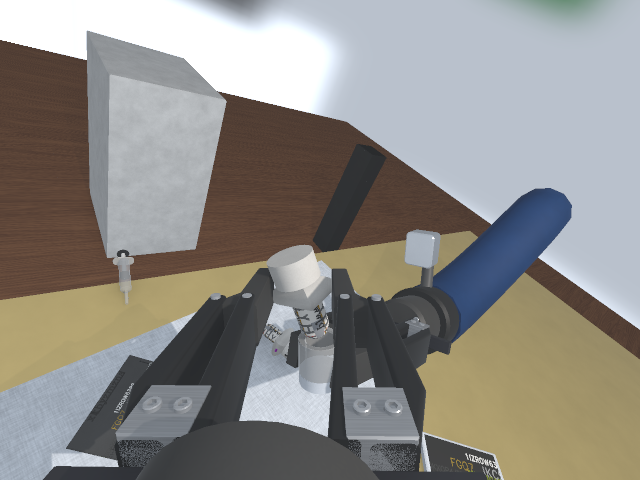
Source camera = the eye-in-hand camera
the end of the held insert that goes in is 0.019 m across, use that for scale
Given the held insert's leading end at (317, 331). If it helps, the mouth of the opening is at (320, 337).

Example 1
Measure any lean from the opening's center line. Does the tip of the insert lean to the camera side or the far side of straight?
It leans to the far side, by 5°.
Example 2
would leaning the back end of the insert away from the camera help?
yes
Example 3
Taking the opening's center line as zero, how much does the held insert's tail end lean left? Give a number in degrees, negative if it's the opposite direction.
17
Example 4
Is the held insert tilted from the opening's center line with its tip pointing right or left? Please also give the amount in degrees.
right, 17 deg
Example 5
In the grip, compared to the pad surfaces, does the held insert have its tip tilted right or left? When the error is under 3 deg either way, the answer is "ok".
right
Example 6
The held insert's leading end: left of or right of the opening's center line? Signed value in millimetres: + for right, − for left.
-2.1
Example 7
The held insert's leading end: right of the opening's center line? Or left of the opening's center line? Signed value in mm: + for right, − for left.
-2.1
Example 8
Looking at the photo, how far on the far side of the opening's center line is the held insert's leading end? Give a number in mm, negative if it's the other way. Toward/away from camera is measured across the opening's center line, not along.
-0.1
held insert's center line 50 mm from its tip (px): (292, 264)
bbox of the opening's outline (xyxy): [305, 329, 335, 346]
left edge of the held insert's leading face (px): (306, 334)
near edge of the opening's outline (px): (320, 346)
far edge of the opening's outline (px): (320, 329)
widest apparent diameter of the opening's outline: 30 px
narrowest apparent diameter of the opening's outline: 17 px
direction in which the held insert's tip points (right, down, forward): [0.29, 0.90, 0.32]
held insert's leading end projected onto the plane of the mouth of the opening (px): (317, 337)
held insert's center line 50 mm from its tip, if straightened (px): (317, 258)
